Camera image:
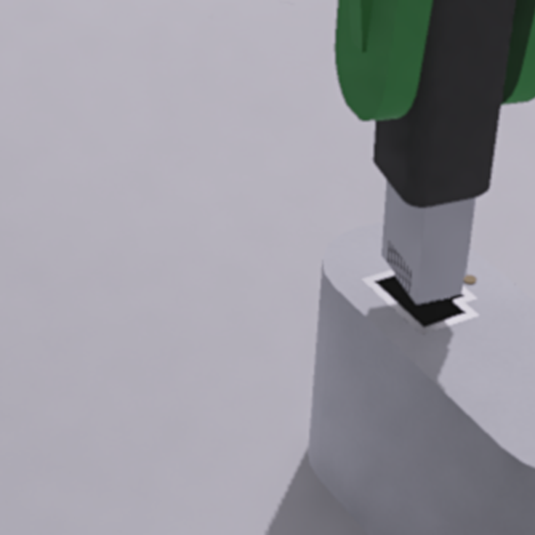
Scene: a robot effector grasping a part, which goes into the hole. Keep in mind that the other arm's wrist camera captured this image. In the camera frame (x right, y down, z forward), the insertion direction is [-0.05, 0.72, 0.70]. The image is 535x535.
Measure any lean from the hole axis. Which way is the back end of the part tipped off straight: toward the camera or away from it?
The back end is tipped toward the camera.
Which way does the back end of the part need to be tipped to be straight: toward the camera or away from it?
The back end needs to be tipped away from the camera.
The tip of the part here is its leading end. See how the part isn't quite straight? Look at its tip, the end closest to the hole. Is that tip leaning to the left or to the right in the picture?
Right
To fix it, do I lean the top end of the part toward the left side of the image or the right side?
Right side
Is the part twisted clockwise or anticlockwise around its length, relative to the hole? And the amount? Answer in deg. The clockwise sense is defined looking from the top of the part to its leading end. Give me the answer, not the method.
clockwise, 11°
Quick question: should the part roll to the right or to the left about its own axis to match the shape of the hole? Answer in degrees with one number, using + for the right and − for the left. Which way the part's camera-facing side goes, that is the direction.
11
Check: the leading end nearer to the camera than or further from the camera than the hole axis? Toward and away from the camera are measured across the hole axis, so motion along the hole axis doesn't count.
nearer
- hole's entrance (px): x=419, y=297
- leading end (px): x=420, y=275
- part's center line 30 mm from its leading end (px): x=441, y=63
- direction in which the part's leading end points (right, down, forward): [-0.01, 0.70, 0.71]
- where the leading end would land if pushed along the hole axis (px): x=415, y=311
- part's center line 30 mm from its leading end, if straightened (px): x=450, y=61
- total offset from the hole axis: 4 mm
